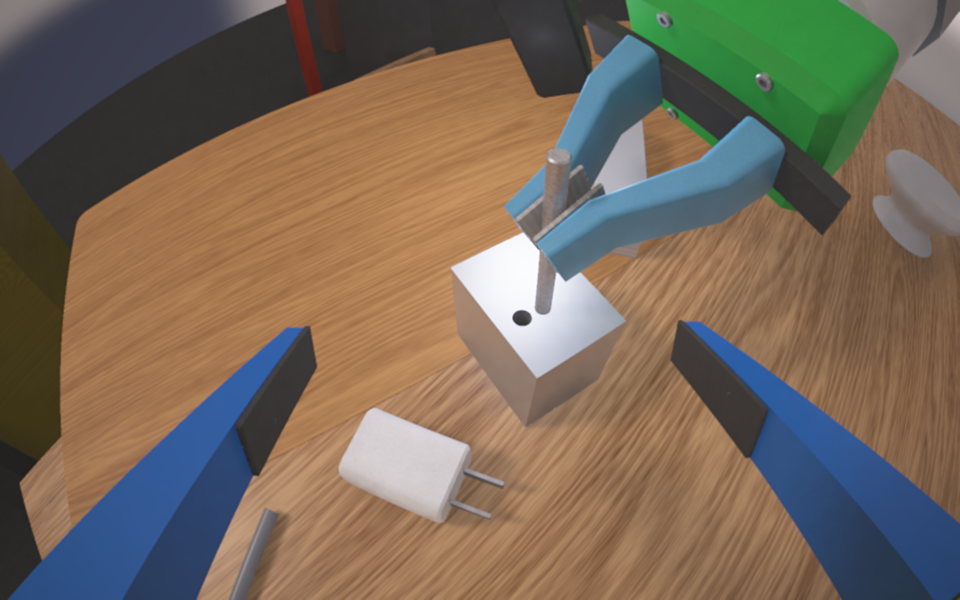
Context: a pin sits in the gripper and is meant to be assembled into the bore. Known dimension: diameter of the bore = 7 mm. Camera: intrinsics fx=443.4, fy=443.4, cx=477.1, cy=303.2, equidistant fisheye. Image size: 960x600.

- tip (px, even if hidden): (542, 308)
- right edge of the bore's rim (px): (532, 319)
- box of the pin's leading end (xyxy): [535, 302, 549, 314]
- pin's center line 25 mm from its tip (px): (547, 264)
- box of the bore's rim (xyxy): [511, 309, 532, 326]
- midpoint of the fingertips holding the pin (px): (535, 245)
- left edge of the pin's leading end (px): (535, 307)
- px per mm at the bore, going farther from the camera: 2.5
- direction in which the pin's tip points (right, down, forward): [0.06, 0.54, 0.84]
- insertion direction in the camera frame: [0.02, 0.58, 0.82]
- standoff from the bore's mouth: 0 mm
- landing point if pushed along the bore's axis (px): (542, 309)
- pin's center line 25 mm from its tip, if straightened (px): (550, 260)
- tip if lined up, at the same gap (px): (522, 317)

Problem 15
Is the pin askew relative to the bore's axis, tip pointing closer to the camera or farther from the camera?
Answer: farther

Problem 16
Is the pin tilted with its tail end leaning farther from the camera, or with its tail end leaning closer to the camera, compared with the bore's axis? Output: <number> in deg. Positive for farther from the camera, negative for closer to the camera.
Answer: -3.4

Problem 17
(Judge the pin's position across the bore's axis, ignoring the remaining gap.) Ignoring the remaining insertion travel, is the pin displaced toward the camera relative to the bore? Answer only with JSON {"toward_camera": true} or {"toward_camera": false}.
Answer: {"toward_camera": false}

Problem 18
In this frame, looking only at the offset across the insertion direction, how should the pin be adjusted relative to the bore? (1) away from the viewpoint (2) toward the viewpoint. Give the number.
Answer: 2

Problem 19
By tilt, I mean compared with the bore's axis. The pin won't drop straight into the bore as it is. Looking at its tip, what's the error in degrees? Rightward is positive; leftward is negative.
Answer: +1.7°

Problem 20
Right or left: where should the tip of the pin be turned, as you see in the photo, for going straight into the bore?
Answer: left
